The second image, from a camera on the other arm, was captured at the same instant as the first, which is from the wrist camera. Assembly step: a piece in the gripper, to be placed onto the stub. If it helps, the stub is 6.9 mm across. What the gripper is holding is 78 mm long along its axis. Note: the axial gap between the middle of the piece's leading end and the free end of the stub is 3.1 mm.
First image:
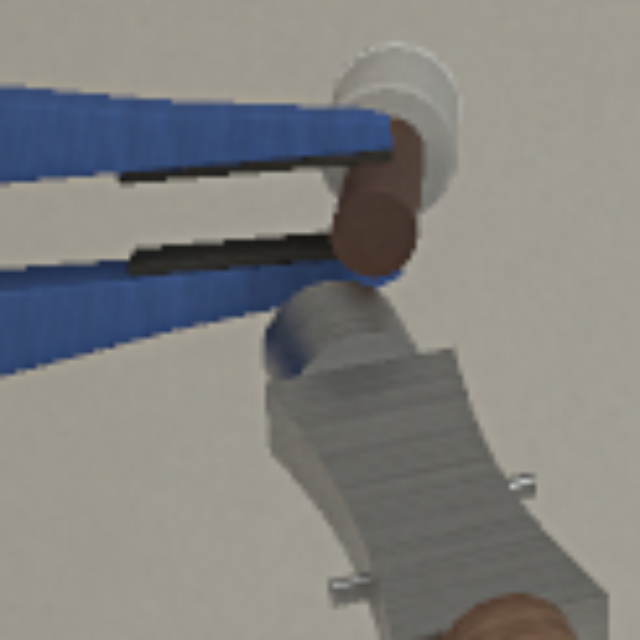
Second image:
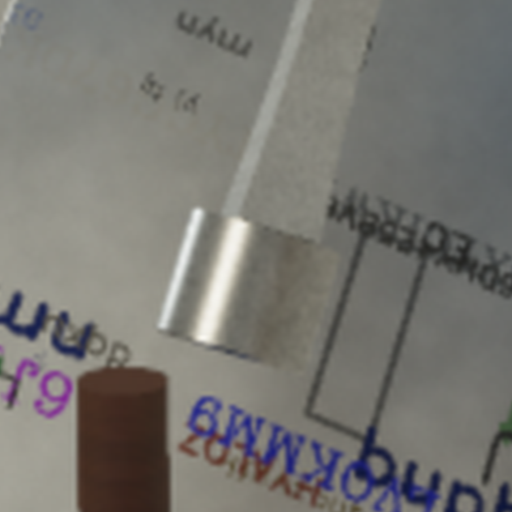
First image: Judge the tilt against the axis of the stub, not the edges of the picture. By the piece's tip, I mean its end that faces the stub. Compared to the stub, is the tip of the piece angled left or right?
Left.
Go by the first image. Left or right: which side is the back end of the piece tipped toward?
Right
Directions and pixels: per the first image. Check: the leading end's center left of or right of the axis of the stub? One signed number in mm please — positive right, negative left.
-3
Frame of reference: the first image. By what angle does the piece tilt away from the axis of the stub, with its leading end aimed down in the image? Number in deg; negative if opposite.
-17
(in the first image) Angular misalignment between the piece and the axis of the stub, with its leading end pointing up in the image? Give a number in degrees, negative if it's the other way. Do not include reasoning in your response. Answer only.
17
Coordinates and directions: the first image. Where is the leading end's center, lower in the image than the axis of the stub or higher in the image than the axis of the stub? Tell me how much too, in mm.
Lower, 8 mm
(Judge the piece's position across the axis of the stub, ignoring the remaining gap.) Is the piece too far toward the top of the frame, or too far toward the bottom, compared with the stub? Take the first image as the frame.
Too far toward the bottom
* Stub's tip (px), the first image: [374, 234]
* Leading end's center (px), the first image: [330, 342]
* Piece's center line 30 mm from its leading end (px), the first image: [442, 545]
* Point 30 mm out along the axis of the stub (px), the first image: [361, 307]
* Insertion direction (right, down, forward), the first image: [-0.05, -0.11, 0.99]
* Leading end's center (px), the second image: [229, 354]
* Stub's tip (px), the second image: [122, 380]
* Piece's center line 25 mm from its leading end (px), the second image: [330, 24]
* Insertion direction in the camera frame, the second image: [0.01, 0.98, 0.20]
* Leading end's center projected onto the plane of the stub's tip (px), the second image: [229, 395]
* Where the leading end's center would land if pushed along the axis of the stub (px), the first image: [332, 333]
